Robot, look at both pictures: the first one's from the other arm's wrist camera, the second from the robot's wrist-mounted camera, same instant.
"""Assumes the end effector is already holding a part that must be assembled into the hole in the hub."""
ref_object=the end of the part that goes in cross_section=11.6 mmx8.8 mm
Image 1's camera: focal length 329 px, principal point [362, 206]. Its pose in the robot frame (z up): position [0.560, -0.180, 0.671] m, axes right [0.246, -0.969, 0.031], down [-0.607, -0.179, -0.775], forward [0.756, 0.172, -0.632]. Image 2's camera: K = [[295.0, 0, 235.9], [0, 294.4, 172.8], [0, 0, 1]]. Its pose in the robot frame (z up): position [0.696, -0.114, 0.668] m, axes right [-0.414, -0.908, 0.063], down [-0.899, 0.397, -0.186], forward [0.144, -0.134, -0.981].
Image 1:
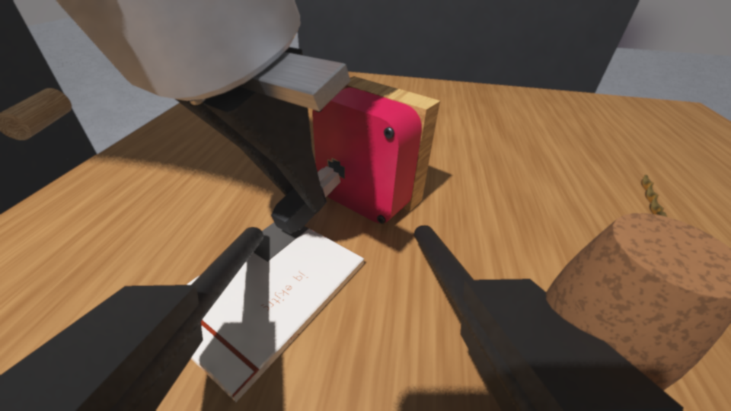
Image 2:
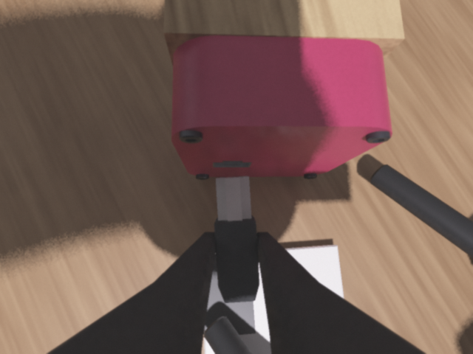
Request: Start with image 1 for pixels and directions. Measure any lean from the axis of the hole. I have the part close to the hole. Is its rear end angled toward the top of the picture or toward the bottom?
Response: Bottom

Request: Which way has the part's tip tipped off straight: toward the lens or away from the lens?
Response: Toward the lens, by 5°.
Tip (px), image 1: [331, 174]
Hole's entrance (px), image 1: [336, 169]
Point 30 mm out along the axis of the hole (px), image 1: [298, 192]
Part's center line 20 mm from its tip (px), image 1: [309, 196]
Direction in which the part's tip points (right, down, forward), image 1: [0.56, -0.64, 0.52]
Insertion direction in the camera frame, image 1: [0.61, -0.49, 0.62]
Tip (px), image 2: [232, 176]
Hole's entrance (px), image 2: [231, 164]
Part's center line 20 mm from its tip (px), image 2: [235, 232]
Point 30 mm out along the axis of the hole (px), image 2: [233, 252]
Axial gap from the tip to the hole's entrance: 4.0 mm
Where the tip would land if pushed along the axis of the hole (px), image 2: [232, 165]
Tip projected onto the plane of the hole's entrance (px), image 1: [336, 171]

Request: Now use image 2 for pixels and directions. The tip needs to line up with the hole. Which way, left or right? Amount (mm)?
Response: 0.1 mm left
